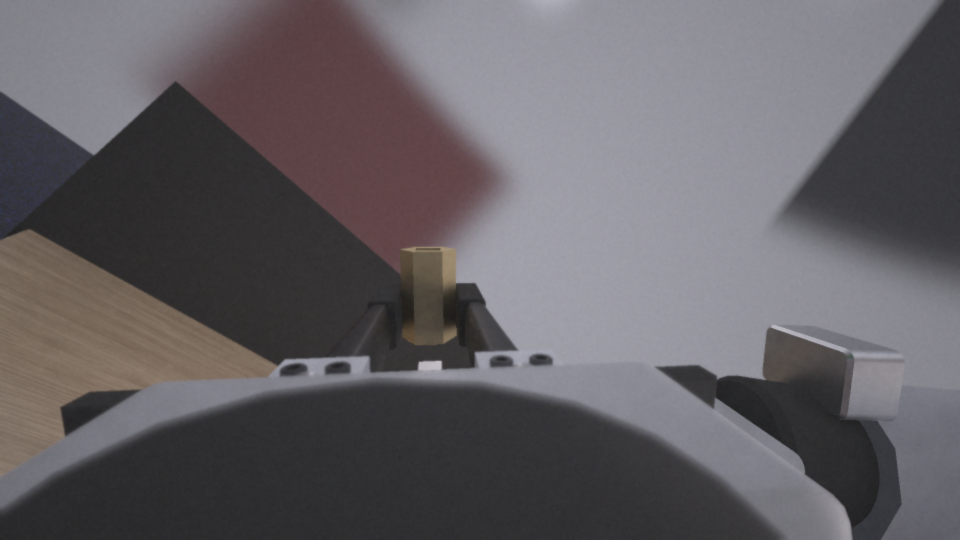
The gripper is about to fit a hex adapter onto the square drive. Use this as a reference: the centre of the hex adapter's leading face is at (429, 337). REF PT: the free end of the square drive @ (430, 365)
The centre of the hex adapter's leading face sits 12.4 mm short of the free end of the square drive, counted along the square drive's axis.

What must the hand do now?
It's lined up and straight, so guide it straight on.

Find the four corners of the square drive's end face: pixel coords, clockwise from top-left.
(419, 361), (441, 361), (441, 369), (418, 370)

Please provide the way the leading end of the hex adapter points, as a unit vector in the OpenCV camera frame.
[0.00, 0.99, 0.15]

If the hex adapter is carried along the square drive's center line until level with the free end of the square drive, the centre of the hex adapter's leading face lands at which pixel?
(430, 365)
